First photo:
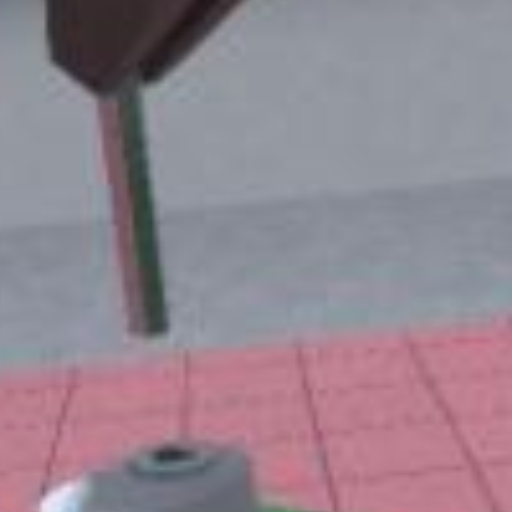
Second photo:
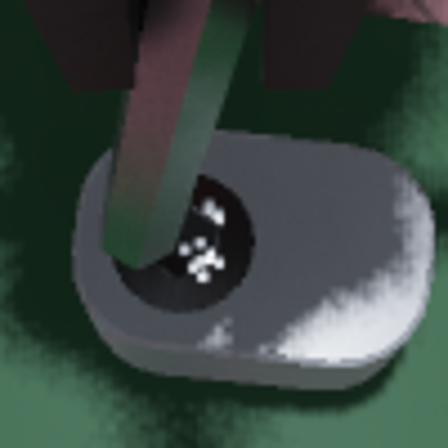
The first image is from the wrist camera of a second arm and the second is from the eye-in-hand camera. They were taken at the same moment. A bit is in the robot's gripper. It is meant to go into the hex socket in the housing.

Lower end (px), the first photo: (150, 330)
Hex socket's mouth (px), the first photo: (172, 454)
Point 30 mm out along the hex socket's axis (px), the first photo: (153, 318)
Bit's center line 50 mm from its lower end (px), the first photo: (119, 95)
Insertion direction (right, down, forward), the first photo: [0.08, 0.93, 0.36]
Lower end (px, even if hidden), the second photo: (137, 233)
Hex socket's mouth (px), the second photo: (182, 240)
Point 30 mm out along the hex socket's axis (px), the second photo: (175, 186)
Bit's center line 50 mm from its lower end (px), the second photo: (183, 48)
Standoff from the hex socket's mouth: 26 mm
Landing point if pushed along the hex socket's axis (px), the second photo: (147, 274)
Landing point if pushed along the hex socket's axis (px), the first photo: (166, 445)

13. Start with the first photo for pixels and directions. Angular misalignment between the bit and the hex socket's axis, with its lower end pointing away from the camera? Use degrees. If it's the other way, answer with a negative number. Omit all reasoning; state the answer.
10.0

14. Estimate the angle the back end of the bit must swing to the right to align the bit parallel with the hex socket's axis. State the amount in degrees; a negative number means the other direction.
-0.6

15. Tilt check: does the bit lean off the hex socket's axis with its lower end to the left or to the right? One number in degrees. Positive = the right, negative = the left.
-0.6

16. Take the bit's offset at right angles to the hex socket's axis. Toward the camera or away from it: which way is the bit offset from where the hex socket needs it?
Away

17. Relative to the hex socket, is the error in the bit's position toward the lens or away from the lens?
Away from the lens

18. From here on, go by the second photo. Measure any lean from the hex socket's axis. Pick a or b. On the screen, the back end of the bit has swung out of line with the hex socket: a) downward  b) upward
b

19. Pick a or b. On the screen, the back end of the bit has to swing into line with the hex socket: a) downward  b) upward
a

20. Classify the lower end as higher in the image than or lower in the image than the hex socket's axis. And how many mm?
Lower, 5 mm

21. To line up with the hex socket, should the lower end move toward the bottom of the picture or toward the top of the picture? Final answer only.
Up
